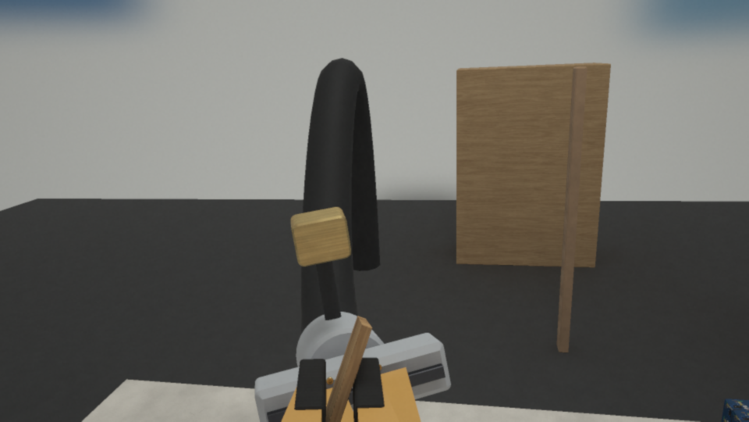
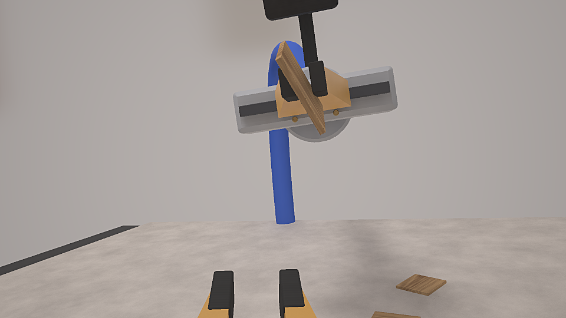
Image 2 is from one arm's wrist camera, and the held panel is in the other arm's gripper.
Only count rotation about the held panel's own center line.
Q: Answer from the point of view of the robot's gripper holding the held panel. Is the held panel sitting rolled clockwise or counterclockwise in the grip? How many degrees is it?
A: clockwise, 20°
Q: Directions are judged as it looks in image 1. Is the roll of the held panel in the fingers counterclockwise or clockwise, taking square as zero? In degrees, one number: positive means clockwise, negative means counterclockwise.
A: +20
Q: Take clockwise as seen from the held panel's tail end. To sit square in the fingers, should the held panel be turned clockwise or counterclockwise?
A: counterclockwise
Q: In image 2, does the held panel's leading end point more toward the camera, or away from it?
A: toward
